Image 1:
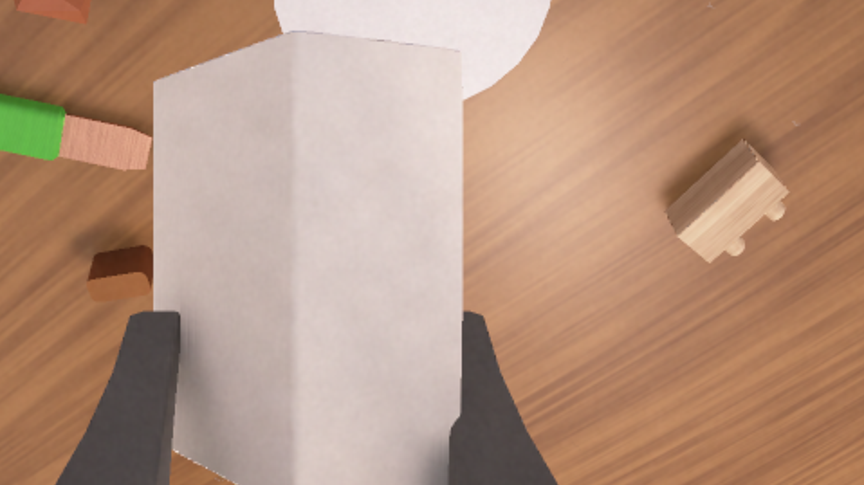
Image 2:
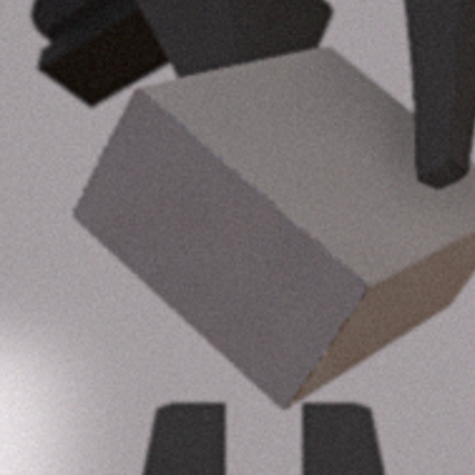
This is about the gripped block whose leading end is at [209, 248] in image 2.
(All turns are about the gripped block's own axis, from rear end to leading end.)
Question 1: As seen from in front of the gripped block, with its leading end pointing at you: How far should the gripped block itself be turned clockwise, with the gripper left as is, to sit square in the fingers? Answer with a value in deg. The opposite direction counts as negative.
30
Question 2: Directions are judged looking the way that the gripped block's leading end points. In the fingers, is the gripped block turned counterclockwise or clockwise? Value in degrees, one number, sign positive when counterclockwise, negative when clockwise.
-30
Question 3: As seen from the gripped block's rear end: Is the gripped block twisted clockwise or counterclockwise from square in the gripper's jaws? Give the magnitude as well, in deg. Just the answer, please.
clockwise, 30°
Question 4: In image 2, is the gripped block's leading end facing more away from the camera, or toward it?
toward
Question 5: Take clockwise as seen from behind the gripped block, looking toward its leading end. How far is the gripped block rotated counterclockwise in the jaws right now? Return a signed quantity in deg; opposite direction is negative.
-30
